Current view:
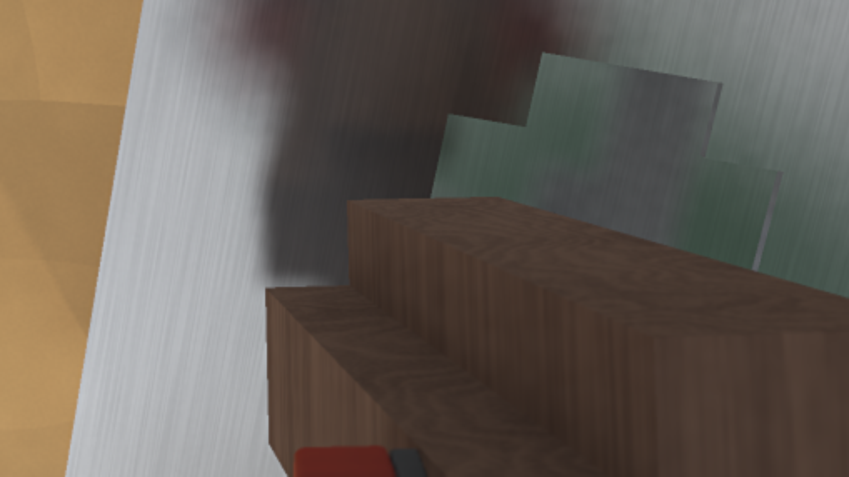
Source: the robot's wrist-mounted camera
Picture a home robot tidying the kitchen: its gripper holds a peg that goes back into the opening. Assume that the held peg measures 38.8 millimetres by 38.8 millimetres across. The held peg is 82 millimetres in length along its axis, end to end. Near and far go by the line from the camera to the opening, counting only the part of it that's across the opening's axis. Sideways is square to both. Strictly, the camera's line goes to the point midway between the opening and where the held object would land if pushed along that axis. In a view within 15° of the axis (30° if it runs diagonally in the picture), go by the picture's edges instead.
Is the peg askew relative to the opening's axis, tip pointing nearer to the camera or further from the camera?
further
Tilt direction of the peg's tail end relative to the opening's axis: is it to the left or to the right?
right
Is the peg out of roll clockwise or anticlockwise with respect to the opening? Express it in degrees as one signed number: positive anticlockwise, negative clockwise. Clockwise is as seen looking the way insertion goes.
10
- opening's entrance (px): (595, 226)
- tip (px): (427, 360)
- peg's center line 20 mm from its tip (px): (480, 402)
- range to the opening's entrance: 18.9 cm
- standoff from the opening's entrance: 20.0 mm
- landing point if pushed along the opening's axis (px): (405, 295)
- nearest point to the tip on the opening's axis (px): (640, 284)
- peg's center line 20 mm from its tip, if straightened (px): (454, 444)
